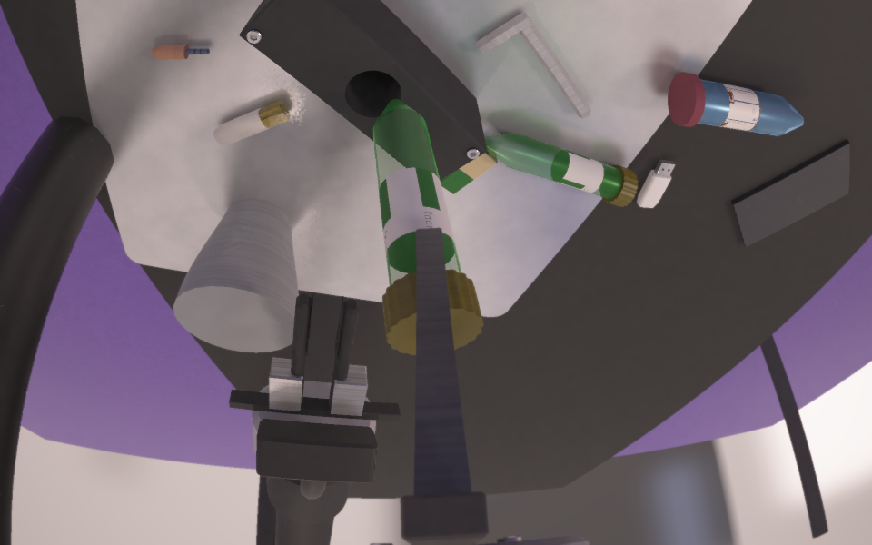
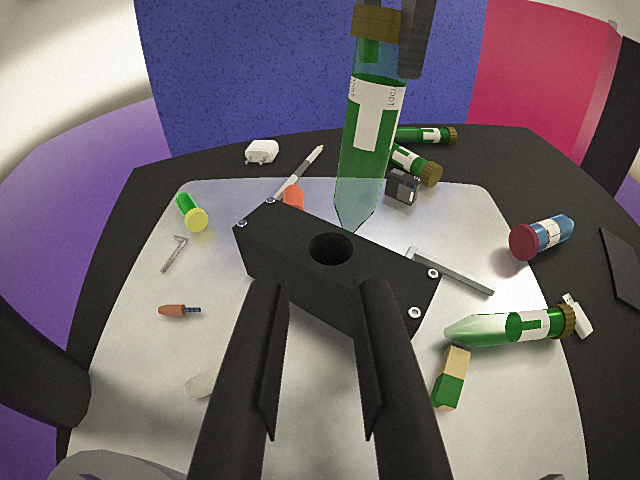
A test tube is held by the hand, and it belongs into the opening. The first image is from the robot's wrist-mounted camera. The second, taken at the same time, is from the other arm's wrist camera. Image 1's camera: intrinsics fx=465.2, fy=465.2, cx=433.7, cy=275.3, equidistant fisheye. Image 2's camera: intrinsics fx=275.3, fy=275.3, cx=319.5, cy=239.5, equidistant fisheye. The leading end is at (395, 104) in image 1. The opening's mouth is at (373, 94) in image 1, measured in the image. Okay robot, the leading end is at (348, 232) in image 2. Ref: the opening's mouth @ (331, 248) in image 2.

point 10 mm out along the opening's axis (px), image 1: (372, 106)
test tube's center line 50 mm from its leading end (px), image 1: (408, 179)
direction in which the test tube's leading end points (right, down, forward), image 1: [-0.15, -0.81, 0.57]
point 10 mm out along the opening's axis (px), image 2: (331, 235)
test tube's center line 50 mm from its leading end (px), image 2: (365, 152)
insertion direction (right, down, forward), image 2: [0.02, 0.69, 0.72]
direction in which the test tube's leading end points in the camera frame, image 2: [-0.09, 0.71, 0.70]
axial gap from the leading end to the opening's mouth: 9.4 mm
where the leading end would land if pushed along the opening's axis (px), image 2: (347, 243)
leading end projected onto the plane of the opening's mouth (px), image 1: (395, 93)
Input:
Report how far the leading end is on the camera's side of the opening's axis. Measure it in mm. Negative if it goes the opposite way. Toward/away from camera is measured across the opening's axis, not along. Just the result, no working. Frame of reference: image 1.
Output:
1.6
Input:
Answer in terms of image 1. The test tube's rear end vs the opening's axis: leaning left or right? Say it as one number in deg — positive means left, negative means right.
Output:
-6
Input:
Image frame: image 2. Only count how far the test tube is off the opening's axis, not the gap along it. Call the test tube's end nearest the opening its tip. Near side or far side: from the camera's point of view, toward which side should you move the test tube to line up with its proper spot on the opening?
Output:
Near side
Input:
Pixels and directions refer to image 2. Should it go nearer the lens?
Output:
Yes
